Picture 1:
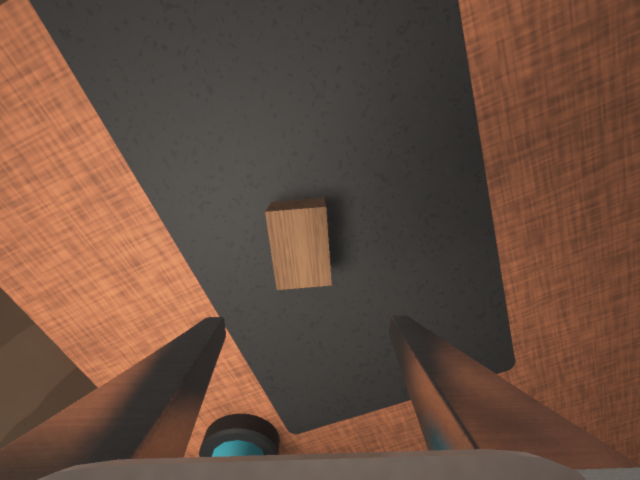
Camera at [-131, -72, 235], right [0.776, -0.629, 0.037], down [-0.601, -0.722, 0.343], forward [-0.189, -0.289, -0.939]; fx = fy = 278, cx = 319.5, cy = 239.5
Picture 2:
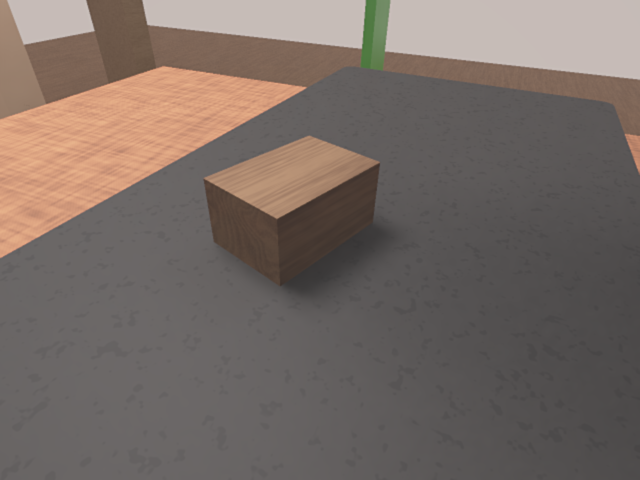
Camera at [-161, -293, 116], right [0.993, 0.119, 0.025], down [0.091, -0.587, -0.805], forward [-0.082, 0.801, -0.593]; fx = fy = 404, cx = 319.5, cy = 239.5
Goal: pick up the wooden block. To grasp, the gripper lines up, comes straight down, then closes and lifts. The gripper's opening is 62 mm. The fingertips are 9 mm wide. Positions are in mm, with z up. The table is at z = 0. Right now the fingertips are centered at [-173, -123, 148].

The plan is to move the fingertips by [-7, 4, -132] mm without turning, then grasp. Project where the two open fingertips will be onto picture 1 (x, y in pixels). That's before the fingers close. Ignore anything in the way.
[261, 225] and [337, 225]

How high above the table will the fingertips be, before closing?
15 mm

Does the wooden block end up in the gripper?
Yes

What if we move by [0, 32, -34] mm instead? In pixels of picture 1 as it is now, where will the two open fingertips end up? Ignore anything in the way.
[194, 234] and [331, 235]

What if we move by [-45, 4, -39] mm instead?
[180, 321] and [296, 319]

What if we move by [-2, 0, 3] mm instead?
[219, 333] and [387, 331]

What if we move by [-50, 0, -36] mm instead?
[177, 333] and [294, 332]
